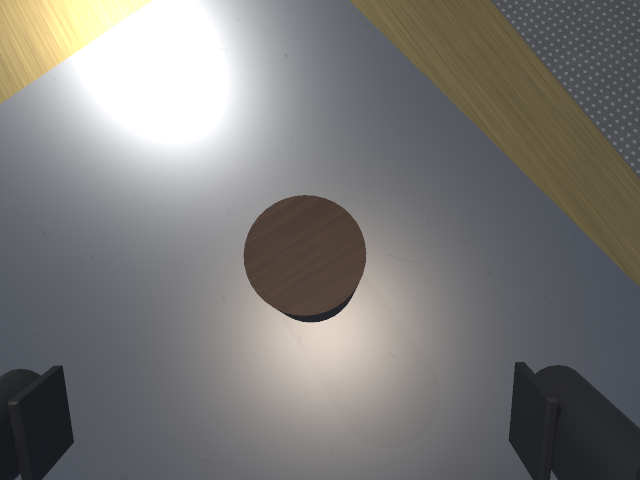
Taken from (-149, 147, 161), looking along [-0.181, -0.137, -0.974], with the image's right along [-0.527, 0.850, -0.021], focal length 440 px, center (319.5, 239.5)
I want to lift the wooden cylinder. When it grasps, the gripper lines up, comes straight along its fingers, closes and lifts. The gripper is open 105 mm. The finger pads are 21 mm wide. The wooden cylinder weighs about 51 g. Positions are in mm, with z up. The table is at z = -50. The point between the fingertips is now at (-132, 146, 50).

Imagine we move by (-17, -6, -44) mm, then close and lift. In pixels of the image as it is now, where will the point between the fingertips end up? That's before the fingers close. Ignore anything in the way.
(312, 329)

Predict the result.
The fingers miss it, and close on air.
